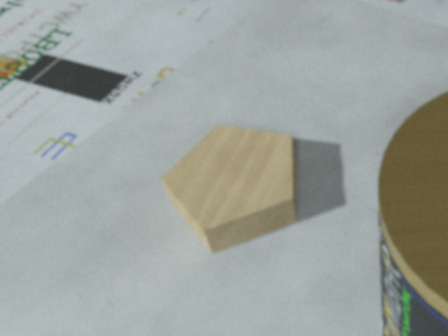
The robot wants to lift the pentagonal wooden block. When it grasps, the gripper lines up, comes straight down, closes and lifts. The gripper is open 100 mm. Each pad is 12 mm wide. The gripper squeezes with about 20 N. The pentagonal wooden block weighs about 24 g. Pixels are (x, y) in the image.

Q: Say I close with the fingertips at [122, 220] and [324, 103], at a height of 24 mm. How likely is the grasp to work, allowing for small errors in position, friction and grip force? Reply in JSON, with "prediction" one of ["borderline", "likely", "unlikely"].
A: {"prediction": "unlikely"}
